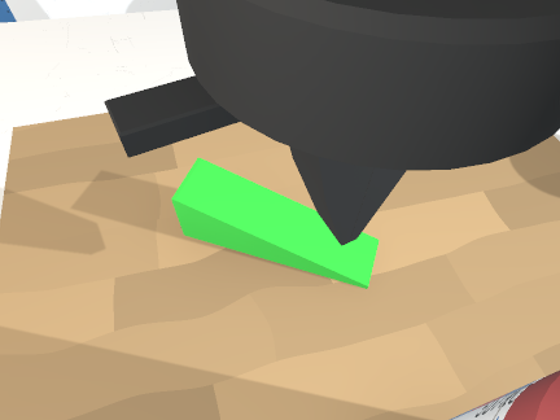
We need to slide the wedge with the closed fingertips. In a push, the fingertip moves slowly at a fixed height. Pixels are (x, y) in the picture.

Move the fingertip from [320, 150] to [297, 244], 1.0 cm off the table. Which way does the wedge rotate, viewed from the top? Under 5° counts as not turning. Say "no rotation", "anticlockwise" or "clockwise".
clockwise
